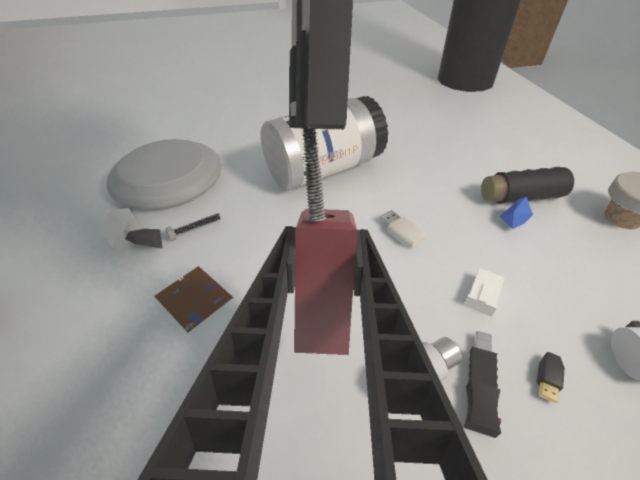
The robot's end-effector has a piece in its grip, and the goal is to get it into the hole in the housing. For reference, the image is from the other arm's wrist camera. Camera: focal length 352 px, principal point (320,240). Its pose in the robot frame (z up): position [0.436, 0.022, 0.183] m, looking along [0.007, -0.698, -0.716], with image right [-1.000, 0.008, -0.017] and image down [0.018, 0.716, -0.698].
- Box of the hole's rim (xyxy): [316, 213, 334, 218]
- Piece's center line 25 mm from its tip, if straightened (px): (319,146)
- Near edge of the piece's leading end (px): (317,221)
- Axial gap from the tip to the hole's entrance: 0.7 mm
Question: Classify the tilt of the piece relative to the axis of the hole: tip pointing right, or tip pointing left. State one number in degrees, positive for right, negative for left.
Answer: +7.0
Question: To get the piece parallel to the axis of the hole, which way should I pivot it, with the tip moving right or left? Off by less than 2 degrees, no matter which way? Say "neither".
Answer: Left
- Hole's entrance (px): (325,216)
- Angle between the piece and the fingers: 7.0 degrees
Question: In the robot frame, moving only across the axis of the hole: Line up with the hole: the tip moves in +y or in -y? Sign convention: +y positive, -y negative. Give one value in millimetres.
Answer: -7.7
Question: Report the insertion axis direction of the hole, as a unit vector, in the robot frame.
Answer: [0.05, 0.48, -0.88]
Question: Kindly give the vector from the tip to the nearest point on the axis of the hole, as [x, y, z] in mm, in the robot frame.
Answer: [-3.1, -7.7, -4.4]
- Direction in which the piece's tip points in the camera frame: [0.09, 0.96, 0.28]
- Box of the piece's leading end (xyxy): [309, 217, 325, 221]
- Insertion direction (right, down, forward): [-0.03, 0.95, 0.30]
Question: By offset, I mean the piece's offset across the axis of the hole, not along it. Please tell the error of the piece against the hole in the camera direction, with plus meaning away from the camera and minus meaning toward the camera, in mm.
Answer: -8.9 mm
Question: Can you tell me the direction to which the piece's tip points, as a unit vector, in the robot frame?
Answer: [-0.07, 0.49, -0.87]
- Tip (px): (317,219)
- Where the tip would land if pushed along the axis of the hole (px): (317,221)
